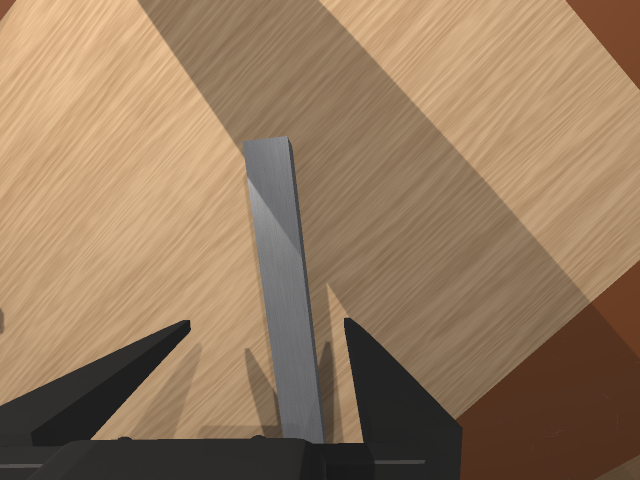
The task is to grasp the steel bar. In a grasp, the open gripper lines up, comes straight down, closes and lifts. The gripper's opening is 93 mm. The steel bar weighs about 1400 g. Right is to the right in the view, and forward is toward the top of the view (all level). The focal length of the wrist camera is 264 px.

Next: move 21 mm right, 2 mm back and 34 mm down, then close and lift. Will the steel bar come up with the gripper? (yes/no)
yes

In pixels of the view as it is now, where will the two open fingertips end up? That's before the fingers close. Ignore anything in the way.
(242, 307) and (369, 306)

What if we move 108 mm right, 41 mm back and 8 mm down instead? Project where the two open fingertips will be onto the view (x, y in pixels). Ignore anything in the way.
(365, 379) and (509, 377)

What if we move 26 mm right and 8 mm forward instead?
(233, 312) and (388, 310)

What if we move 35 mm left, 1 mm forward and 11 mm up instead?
(119, 332) and (284, 330)

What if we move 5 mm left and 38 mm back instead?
(186, 382) and (335, 381)
